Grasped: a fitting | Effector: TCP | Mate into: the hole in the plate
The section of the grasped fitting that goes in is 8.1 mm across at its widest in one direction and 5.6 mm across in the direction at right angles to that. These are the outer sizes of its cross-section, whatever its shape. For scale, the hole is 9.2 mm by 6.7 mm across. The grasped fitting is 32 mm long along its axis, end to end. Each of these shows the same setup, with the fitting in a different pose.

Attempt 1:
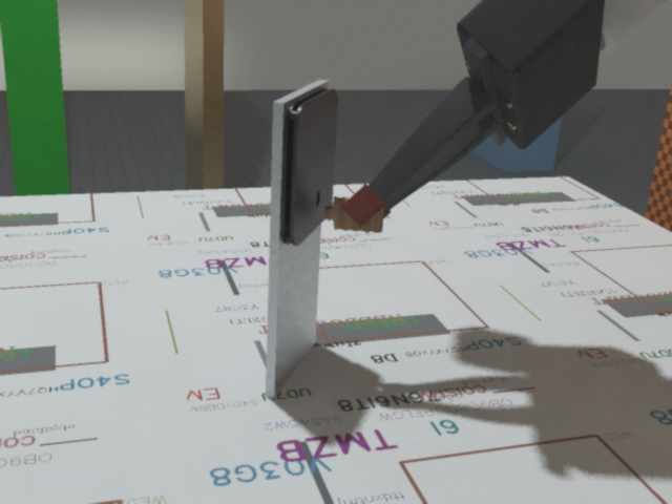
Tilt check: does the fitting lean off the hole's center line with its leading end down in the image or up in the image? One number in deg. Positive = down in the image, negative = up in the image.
+5

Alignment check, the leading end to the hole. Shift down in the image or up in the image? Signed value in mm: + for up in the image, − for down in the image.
+7.0

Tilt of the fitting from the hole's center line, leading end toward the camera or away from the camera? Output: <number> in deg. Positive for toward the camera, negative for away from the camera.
-1

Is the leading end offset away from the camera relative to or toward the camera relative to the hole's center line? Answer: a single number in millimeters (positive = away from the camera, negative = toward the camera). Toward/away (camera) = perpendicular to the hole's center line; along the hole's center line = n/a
+4.1

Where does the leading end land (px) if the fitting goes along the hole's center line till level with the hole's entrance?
(318, 211)

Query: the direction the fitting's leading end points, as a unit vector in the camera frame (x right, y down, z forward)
[-0.96, -0.08, 0.27]

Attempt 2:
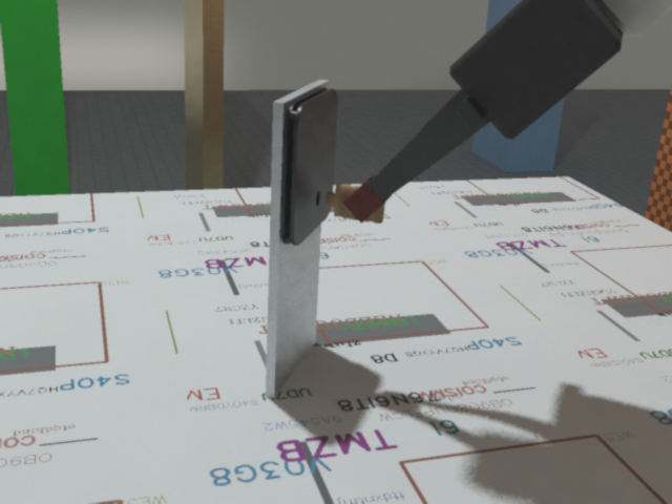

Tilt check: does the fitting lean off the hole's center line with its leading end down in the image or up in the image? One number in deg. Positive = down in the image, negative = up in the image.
0

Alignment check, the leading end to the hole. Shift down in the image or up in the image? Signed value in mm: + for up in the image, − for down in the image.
-0.7

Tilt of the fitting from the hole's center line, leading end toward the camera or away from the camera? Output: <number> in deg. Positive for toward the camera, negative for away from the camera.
-1

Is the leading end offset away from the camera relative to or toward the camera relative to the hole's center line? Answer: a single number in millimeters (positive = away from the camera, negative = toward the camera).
-1.2

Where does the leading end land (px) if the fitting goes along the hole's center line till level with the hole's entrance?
(317, 197)

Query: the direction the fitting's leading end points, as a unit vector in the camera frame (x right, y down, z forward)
[-0.95, -0.16, 0.28]

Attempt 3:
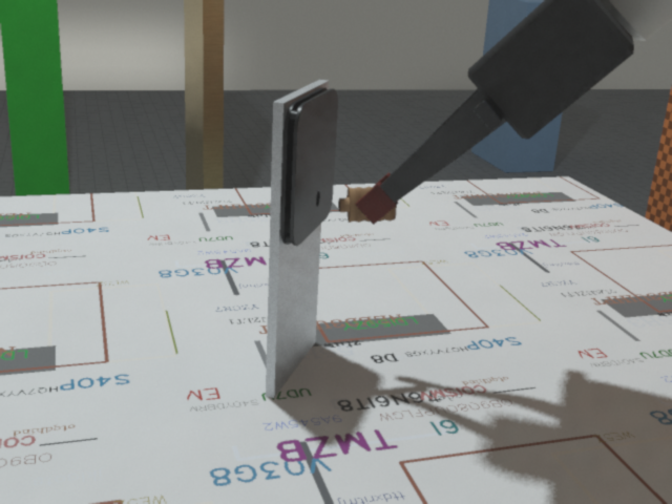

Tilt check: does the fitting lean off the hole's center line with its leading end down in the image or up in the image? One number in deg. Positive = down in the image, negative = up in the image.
+10

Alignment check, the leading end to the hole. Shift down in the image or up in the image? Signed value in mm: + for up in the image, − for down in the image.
+1.9

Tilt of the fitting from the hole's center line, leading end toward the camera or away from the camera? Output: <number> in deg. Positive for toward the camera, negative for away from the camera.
+31

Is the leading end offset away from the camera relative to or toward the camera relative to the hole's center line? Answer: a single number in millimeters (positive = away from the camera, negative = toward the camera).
+0.5

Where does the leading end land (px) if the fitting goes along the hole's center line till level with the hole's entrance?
(317, 201)

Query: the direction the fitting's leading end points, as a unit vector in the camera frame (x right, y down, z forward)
[-0.96, 0.05, -0.26]

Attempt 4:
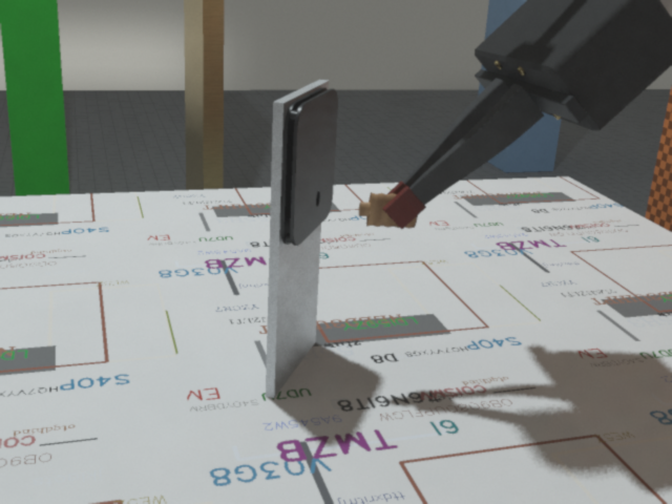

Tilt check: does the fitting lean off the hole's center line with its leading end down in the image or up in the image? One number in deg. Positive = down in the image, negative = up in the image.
+5

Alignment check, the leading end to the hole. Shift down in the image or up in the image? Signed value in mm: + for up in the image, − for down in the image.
+2.3

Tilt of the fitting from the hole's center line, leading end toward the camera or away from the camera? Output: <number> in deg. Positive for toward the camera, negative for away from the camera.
+26

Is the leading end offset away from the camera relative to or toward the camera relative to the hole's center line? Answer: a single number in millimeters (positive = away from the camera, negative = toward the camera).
-3.3

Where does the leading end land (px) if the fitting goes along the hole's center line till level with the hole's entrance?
(315, 202)

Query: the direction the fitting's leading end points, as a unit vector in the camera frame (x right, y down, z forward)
[-0.98, -0.04, -0.19]

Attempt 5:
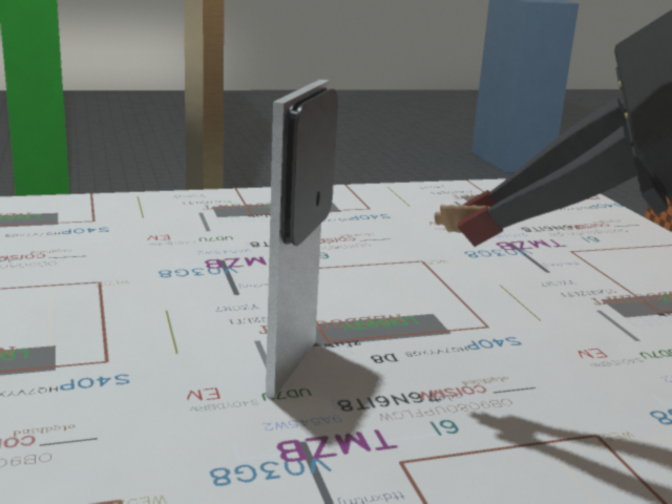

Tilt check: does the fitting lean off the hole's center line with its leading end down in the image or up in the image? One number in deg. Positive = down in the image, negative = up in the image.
+5

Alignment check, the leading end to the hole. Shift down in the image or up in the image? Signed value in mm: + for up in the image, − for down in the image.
+1.0

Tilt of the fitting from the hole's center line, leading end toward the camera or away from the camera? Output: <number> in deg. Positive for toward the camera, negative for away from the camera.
-17

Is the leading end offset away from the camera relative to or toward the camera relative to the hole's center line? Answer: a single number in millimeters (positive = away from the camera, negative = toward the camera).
+1.5

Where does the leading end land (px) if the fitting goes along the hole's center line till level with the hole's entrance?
(318, 200)

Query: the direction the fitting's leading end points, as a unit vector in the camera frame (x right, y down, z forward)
[-0.85, -0.07, 0.53]

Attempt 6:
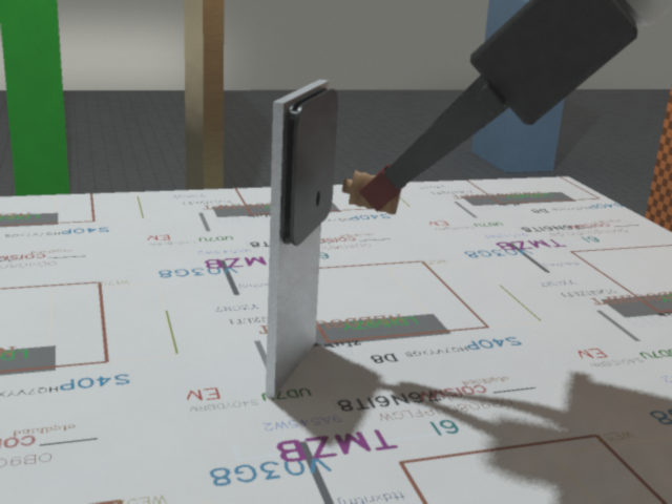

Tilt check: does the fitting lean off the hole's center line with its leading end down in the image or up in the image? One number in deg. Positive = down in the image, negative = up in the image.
-5

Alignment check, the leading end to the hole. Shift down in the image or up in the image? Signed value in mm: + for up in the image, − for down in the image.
-9.2

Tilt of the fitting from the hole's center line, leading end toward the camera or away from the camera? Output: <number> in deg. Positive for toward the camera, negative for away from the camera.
+2

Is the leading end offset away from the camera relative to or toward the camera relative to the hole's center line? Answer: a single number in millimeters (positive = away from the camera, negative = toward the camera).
+9.0

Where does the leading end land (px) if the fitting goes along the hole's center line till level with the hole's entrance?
(325, 182)

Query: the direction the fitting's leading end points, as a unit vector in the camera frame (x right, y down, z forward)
[-0.95, -0.25, 0.21]
